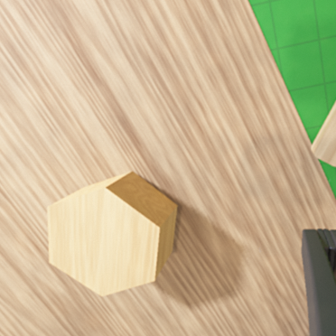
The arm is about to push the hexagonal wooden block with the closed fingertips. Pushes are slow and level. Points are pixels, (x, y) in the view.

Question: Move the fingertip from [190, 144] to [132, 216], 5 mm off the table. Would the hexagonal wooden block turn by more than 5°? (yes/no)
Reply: no
